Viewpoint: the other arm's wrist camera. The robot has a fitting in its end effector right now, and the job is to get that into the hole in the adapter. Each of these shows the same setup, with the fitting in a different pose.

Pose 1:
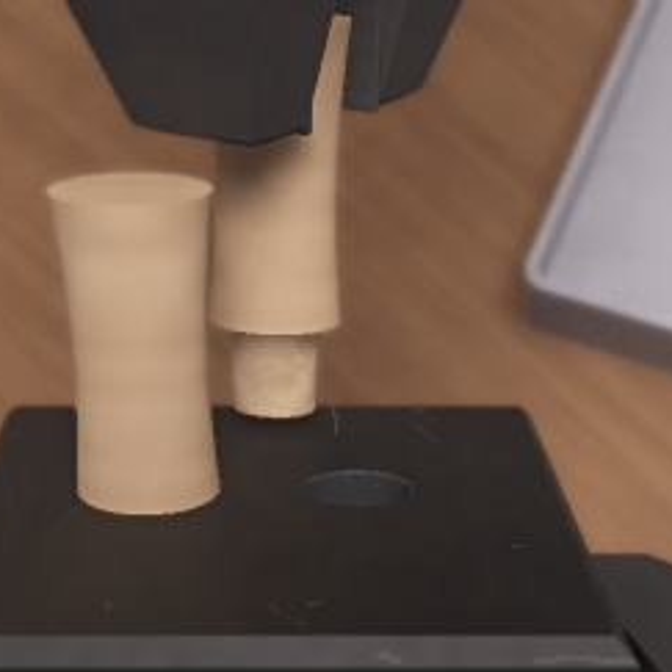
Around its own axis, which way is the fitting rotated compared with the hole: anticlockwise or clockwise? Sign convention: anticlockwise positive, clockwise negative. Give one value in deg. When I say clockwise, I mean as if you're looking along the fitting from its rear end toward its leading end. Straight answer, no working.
-10
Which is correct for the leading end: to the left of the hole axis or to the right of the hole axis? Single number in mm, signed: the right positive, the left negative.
-6.9
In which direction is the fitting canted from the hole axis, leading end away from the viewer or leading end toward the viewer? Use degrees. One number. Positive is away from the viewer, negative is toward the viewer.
-4
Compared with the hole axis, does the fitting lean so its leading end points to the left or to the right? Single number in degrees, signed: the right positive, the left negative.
0
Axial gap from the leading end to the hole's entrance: 0.7 mm

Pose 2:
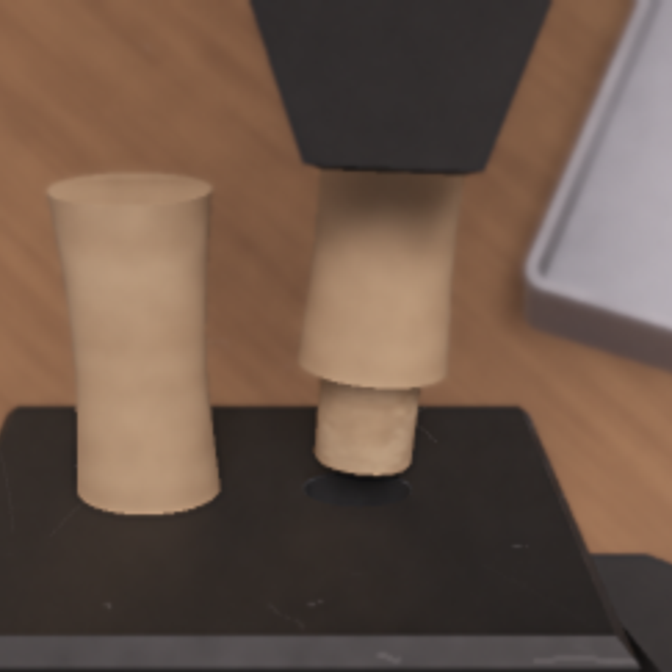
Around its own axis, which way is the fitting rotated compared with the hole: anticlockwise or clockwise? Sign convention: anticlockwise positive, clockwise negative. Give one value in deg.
-10
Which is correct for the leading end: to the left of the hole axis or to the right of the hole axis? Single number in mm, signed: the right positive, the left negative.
+0.2
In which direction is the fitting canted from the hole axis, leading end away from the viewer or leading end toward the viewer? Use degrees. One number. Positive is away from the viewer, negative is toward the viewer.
-1
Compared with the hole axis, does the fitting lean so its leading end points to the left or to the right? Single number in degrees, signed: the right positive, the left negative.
-3
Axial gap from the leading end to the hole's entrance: 2.3 mm

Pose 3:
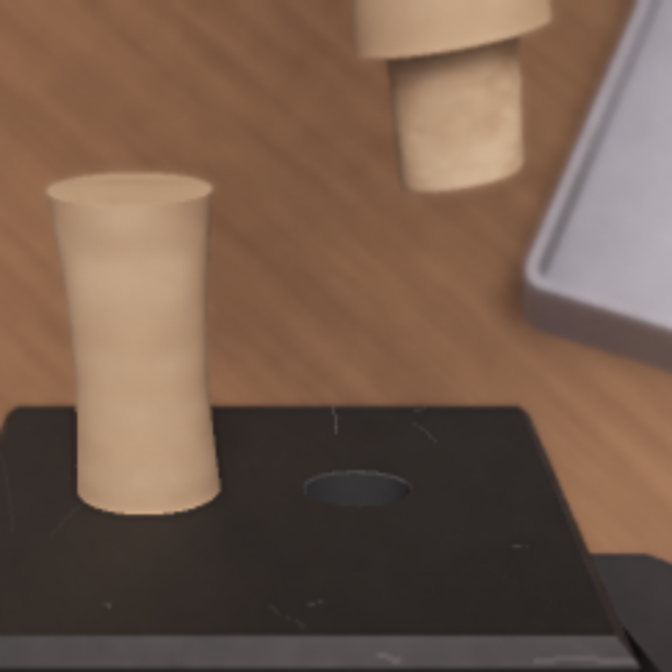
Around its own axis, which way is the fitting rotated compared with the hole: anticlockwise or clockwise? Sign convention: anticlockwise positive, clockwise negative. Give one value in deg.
+2
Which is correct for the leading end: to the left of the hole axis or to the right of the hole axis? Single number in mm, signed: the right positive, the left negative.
+5.5
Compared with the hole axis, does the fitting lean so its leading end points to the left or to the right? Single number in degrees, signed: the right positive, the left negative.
+10
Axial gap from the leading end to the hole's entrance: 24.7 mm

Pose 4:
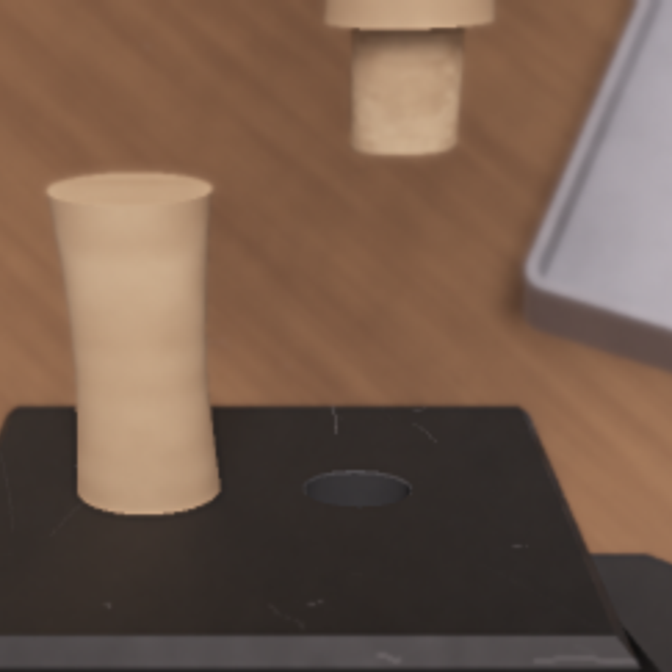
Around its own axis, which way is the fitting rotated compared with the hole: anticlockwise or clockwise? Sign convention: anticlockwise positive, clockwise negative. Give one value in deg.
+6
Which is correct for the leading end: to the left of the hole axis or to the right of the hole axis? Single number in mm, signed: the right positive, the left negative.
+1.9
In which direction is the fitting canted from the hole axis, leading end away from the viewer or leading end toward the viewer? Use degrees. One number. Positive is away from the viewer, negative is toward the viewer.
-2
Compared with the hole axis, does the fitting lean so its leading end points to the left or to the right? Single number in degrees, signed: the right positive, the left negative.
+1
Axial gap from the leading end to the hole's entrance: 23.8 mm

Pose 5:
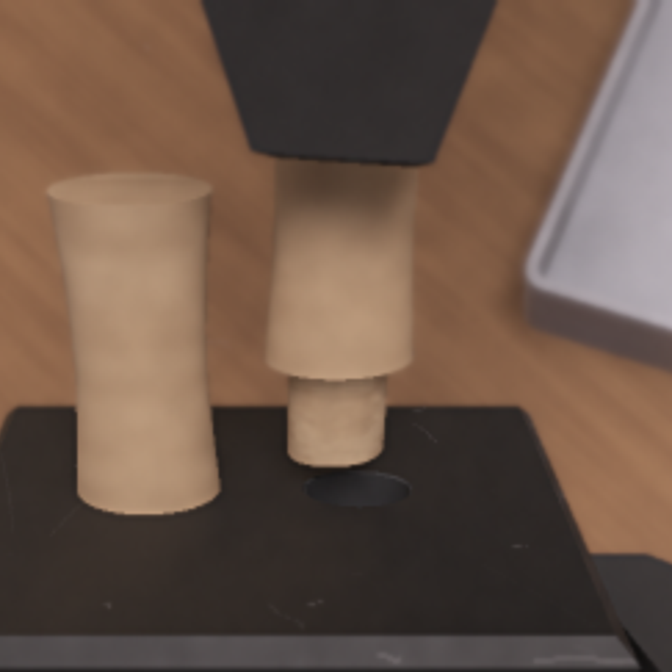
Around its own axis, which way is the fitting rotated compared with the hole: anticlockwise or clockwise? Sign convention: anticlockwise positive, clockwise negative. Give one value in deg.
+12
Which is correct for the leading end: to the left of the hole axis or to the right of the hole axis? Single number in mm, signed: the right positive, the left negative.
-1.8
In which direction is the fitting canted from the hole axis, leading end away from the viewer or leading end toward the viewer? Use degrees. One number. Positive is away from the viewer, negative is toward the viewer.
0
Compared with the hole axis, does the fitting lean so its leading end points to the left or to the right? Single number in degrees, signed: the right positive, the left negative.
0
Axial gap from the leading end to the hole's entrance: 3.0 mm

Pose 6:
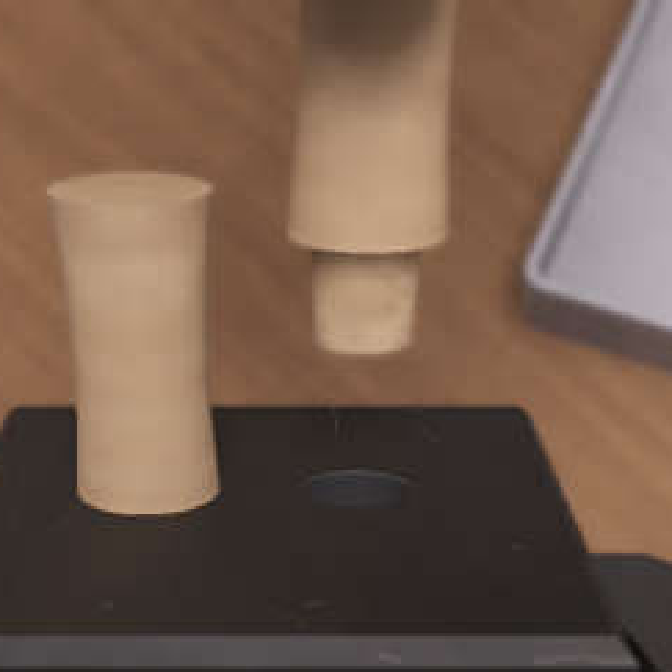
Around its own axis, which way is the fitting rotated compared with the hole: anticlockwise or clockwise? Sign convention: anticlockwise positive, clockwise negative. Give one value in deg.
0
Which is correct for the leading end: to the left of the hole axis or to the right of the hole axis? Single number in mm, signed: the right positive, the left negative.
-0.2
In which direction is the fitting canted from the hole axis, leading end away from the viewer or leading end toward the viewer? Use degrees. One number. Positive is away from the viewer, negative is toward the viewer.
0
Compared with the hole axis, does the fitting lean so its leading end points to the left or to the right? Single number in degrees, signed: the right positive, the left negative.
0
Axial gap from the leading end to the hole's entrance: 11.5 mm

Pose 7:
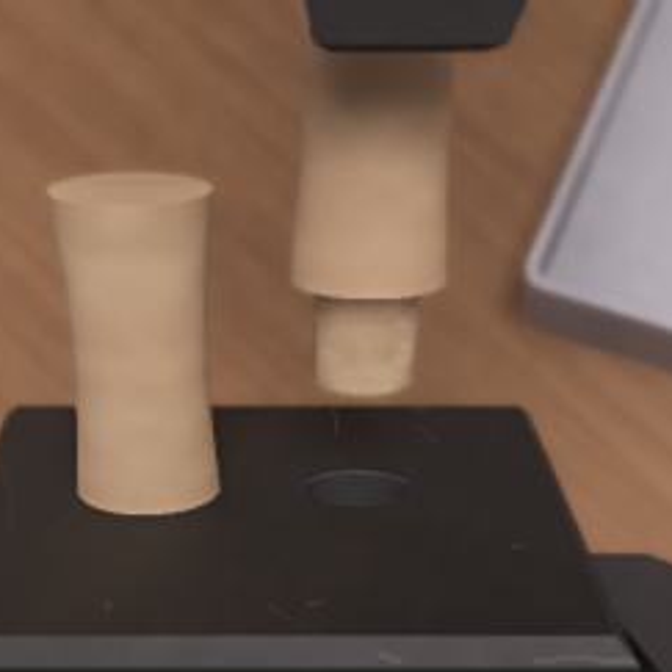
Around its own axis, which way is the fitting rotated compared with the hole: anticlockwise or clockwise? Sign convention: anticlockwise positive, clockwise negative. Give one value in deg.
0
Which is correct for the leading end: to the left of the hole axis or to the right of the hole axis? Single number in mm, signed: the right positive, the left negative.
0.0
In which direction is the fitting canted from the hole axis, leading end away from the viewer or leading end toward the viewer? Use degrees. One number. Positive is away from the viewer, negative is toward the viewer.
0
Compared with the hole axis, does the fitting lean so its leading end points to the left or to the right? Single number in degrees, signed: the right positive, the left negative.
0
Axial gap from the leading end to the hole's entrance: 8.5 mm

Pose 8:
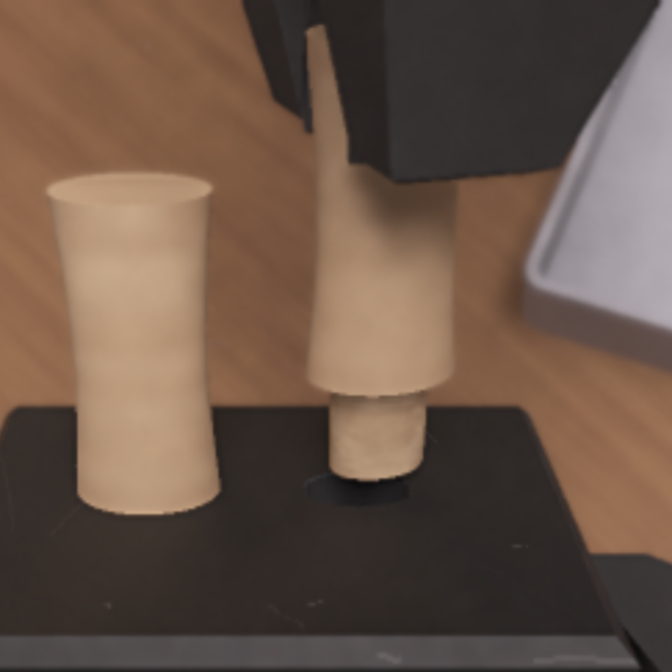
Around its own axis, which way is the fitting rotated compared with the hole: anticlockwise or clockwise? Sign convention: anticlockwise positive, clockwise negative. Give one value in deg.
+14
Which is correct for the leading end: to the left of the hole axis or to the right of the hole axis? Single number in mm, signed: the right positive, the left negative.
+1.3
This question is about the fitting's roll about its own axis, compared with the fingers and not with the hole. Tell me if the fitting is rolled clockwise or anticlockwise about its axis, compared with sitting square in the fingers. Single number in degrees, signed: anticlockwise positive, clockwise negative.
-2
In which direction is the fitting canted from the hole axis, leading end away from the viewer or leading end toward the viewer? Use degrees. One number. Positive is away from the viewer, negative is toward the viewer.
+2
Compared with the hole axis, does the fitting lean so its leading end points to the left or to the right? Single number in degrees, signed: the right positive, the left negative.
+1
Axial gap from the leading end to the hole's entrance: 1.9 mm
